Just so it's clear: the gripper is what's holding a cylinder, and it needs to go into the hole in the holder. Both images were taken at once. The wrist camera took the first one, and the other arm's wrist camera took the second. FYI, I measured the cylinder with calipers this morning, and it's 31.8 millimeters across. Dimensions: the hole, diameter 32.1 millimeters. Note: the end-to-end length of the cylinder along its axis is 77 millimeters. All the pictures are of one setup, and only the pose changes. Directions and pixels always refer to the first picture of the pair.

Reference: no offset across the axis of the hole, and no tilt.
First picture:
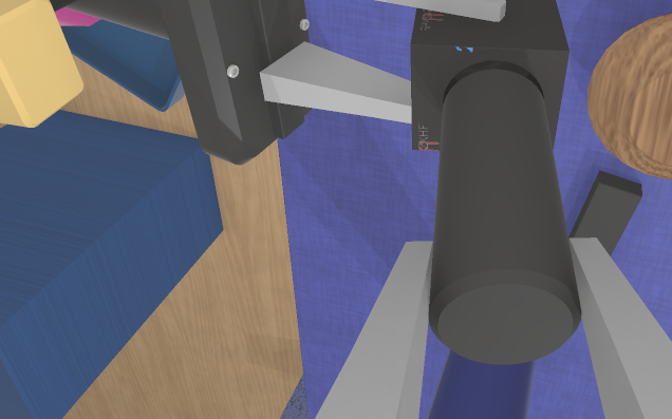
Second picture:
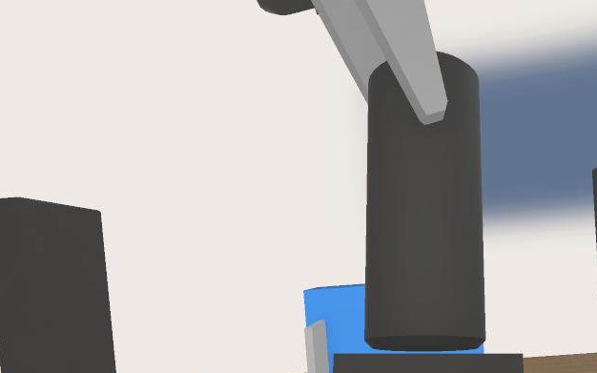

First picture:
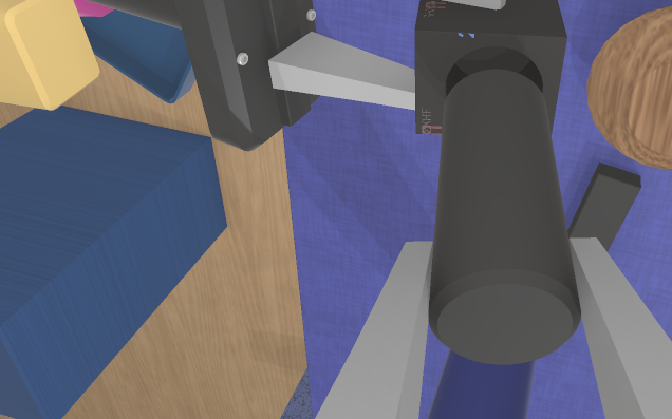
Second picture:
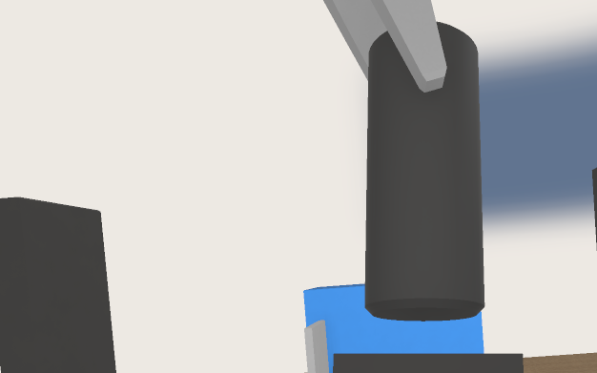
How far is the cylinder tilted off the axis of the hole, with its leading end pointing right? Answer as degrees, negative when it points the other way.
0
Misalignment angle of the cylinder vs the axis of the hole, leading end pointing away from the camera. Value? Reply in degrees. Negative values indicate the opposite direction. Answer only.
0
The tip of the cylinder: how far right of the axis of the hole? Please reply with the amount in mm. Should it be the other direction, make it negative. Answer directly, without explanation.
-0.1

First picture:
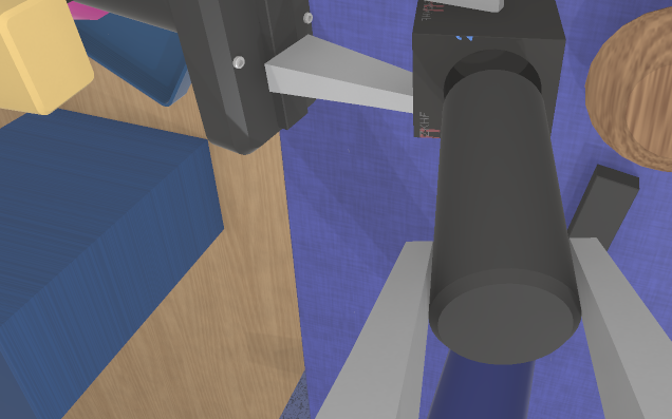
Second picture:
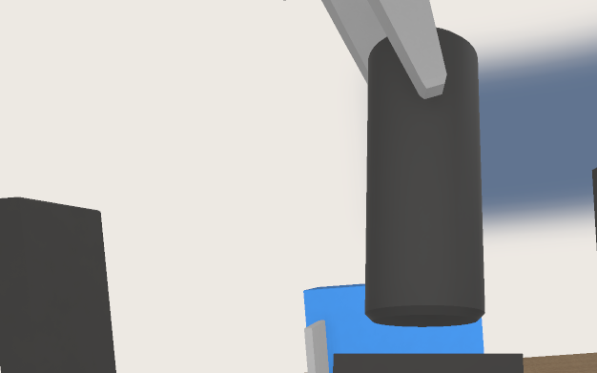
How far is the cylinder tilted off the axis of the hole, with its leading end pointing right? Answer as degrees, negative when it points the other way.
0
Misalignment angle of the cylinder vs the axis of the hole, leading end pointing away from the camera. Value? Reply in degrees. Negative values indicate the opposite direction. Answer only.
0
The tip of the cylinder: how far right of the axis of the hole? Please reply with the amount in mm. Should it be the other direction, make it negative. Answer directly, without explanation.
0.0

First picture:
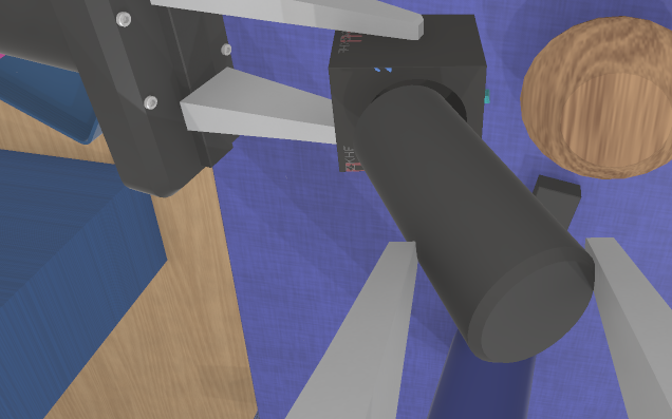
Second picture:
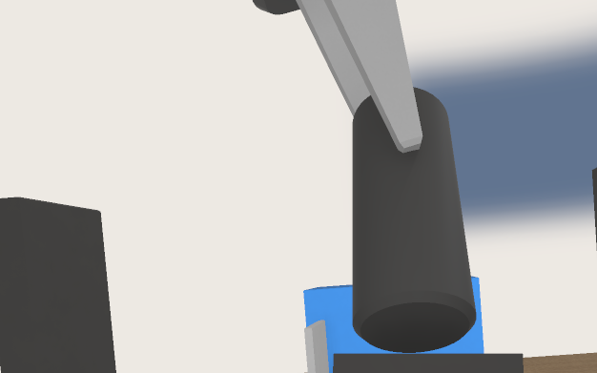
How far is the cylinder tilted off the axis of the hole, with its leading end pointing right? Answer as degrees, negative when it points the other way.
-21
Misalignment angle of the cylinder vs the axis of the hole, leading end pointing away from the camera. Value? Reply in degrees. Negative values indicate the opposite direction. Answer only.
3
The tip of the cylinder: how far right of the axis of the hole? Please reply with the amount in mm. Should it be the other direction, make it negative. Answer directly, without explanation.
-4.9

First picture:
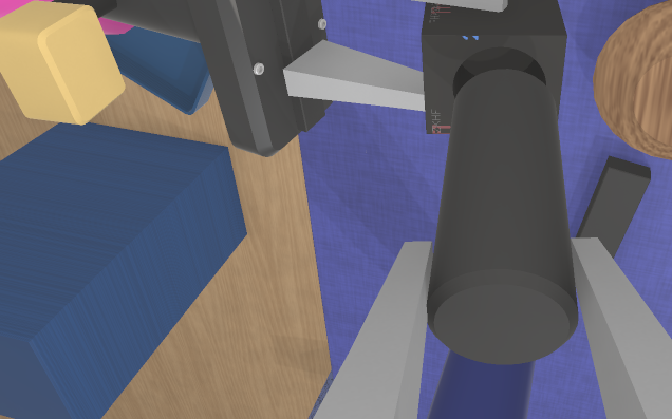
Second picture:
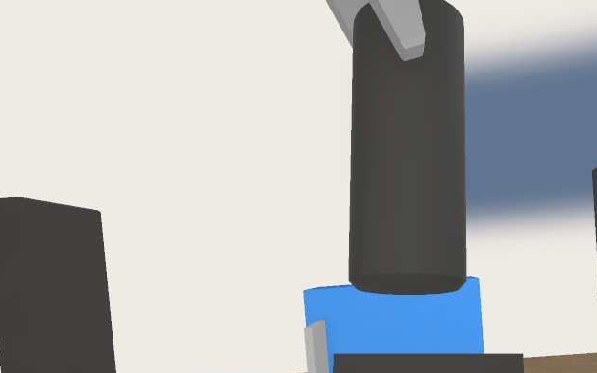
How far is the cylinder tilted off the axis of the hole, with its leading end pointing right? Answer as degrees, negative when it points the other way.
3
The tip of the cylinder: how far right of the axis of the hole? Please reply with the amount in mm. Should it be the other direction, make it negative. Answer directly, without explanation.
1.2

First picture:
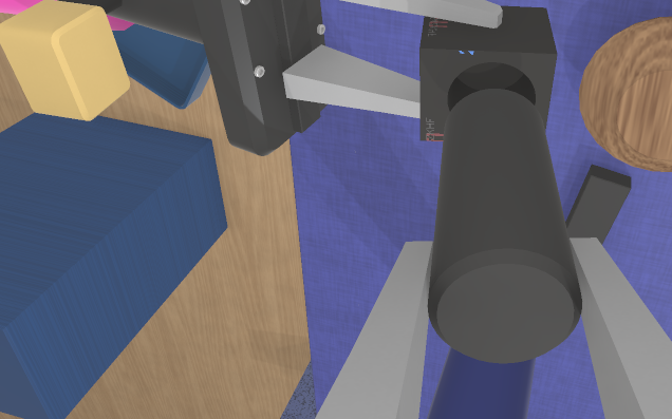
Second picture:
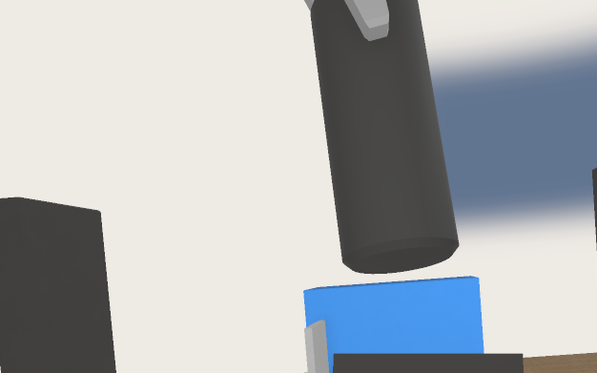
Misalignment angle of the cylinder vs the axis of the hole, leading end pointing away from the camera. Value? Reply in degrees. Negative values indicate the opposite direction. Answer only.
8
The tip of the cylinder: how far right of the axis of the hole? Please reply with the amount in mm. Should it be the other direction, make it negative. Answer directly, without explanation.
0.3
